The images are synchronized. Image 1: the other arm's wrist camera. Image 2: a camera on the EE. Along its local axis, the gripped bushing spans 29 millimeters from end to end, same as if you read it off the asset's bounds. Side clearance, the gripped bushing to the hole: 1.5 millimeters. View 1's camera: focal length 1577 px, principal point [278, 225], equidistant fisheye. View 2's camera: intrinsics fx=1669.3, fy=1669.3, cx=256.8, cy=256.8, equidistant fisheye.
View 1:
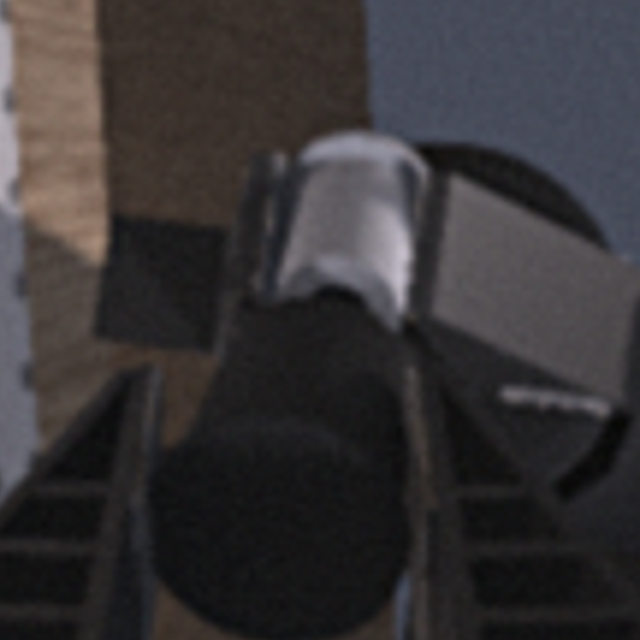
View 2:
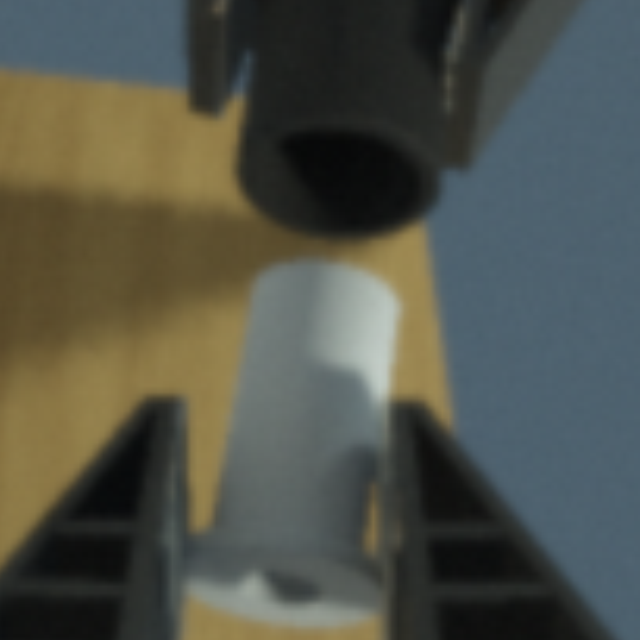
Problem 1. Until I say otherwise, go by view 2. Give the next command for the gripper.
Tilt the gripped bushing's back end 2° right and 3° towards the camera, pivoting on its tip. Move the gripped bushing 2 mm towards the camera. Then slide it straight in.
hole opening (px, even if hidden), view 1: [319, 385]
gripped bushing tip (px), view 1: [336, 314]
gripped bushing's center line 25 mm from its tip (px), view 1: [355, 214]
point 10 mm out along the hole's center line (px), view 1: [333, 340]
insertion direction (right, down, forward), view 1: [-0.17, 0.38, -0.91]
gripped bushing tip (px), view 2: [325, 300]
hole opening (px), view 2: [337, 182]
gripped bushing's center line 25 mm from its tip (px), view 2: [286, 546]
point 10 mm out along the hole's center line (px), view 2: [328, 267]
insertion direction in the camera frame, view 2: [0.11, -0.82, 0.57]
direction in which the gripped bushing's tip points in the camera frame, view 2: [0.15, -0.84, 0.52]
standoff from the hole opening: 12 mm
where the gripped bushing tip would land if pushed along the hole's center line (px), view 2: [336, 194]
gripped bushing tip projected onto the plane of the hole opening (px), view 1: [319, 368]
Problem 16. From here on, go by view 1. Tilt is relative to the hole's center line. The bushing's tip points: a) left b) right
b
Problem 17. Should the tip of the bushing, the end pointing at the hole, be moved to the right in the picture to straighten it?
No
